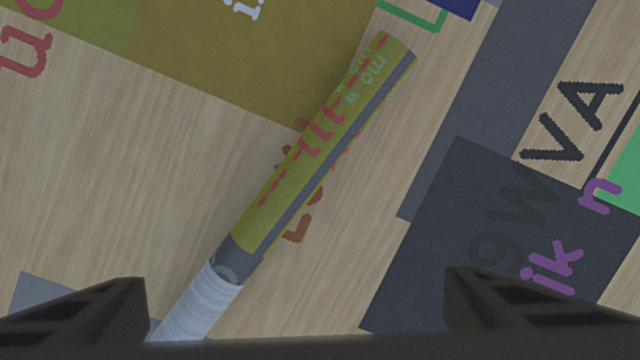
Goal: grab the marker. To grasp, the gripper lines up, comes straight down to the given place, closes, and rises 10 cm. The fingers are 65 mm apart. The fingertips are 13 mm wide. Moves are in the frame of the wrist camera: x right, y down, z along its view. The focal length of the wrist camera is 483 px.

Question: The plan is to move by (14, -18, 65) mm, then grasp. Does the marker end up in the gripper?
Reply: No

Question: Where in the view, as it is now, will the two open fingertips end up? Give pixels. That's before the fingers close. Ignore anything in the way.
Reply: (252, 205) and (435, 199)
